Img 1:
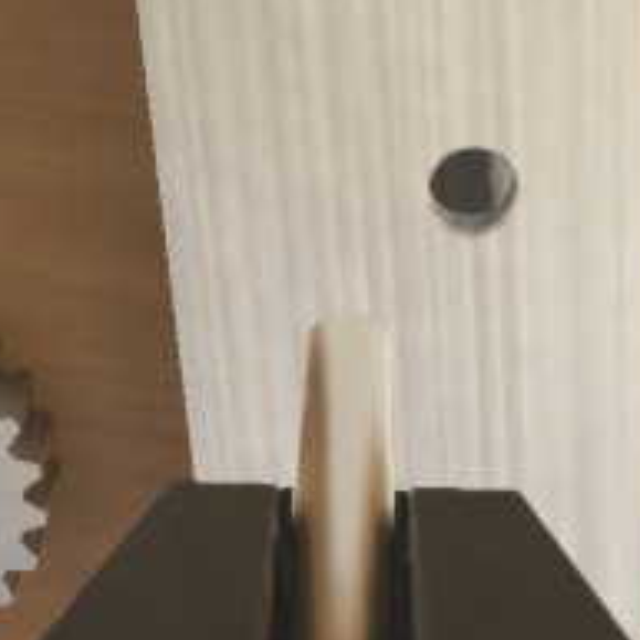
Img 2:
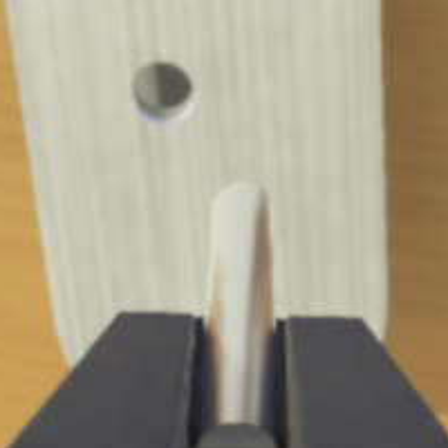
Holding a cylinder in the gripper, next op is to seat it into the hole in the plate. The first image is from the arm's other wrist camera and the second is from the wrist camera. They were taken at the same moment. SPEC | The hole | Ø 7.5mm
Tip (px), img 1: (347, 349)
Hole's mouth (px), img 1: (471, 191)
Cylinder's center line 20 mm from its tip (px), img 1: (344, 481)
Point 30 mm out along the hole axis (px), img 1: (487, 336)
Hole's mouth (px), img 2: (162, 92)
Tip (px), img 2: (243, 209)
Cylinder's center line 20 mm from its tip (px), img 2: (240, 300)
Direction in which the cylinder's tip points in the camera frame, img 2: [0.04, -0.50, 0.87]
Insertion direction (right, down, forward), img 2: [0.04, -0.50, 0.87]
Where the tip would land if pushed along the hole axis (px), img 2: (246, 96)
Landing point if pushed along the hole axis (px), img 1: (352, 185)
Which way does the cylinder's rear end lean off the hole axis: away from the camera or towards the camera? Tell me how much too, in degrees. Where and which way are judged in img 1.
0 deg
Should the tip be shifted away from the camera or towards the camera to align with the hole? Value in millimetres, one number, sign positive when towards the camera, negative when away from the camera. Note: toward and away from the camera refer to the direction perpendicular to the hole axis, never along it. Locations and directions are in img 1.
-1.2
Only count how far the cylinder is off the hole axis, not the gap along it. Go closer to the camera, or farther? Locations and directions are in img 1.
Farther.
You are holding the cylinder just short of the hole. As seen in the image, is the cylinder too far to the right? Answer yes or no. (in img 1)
No
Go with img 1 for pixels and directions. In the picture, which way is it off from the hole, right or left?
left
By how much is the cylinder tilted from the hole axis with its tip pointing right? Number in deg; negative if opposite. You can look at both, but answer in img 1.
0
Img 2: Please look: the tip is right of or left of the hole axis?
Right
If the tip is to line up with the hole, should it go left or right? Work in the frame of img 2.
Left
